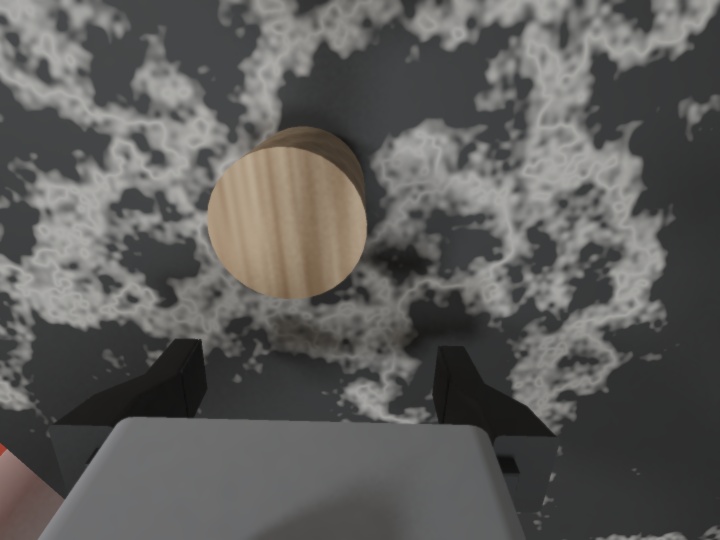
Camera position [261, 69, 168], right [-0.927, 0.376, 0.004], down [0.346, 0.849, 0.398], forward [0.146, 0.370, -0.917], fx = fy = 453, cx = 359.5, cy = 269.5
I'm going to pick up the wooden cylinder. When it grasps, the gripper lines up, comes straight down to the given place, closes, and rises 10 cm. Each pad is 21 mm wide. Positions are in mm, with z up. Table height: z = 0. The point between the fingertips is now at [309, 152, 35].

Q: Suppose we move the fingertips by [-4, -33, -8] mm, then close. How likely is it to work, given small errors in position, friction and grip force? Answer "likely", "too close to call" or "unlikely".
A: too close to call
